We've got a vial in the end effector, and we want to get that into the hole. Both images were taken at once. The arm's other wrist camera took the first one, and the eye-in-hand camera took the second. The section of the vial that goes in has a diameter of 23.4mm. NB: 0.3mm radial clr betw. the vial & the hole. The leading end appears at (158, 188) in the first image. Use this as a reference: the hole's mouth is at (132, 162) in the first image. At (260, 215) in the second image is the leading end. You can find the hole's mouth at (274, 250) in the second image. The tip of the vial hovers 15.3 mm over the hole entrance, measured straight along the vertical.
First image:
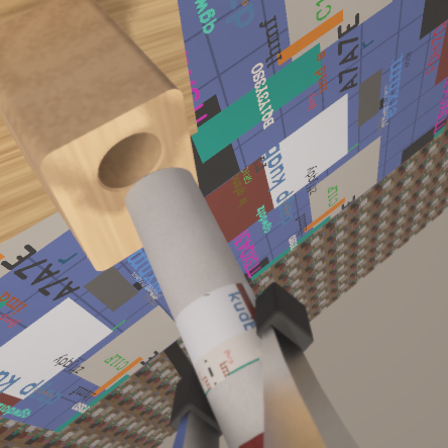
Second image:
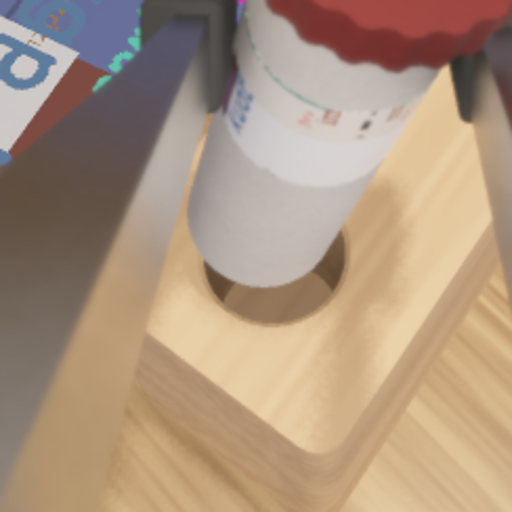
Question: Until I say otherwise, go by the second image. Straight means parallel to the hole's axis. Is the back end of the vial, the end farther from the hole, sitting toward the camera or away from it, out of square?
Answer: Toward the camera
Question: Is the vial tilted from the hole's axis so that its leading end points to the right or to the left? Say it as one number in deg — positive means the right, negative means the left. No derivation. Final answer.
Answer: -11
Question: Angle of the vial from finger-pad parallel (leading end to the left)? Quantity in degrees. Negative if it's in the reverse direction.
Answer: +11
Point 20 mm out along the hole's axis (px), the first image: (163, 202)
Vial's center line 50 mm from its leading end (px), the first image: (223, 327)
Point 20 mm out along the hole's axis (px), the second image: (270, 203)
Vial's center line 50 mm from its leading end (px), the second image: (323, 74)
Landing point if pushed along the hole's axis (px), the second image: (264, 250)
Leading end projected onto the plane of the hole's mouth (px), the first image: (135, 159)
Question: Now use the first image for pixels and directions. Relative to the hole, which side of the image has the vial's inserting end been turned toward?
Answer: Right
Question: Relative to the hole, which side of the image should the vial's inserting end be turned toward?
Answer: Left
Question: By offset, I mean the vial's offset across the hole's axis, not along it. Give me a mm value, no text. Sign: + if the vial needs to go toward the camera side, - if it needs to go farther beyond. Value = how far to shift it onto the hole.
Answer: -1
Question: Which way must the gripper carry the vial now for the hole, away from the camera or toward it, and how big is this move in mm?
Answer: Away from the camera, 1 mm.
